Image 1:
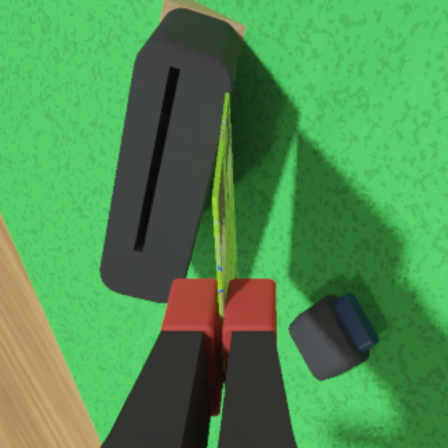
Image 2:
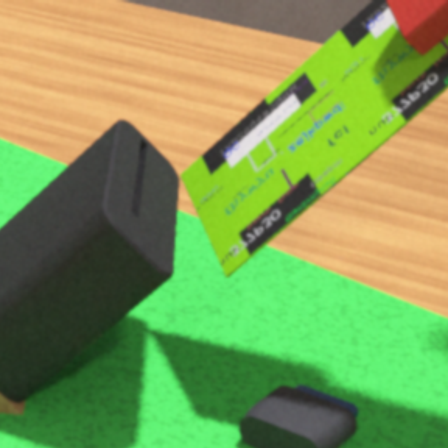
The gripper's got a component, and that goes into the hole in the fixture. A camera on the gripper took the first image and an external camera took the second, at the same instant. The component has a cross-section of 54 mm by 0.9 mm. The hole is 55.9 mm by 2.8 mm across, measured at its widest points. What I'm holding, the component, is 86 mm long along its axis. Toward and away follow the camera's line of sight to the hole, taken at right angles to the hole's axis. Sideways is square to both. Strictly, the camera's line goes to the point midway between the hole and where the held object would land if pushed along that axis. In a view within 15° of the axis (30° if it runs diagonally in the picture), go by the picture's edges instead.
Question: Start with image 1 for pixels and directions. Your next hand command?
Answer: Tilt the component's tail end 4 degrees away from the viewer, pivoting on its tip. Twist it 17 degrees clockwise, as seen from its tail end. Move the component 23 mm to the left. Then push it straight in.
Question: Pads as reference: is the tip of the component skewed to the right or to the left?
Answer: Left
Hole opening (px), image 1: (155, 167)
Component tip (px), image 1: (232, 191)
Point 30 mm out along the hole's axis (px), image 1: (139, 209)
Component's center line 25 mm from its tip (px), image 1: (230, 222)
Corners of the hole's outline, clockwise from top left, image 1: (169, 65), (180, 69), (142, 252), (133, 250)
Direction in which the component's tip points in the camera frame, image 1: [-0.06, -0.51, 0.86]
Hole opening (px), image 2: (139, 176)
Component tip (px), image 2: (202, 224)
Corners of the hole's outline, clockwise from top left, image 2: (141, 138), (147, 145), (138, 218), (131, 211)
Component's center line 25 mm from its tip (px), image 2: (269, 165)
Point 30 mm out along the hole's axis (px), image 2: (220, 105)
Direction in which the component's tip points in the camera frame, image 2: [-0.71, 0.62, 0.34]
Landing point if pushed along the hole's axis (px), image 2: (194, 230)
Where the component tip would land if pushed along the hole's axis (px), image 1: (232, 187)
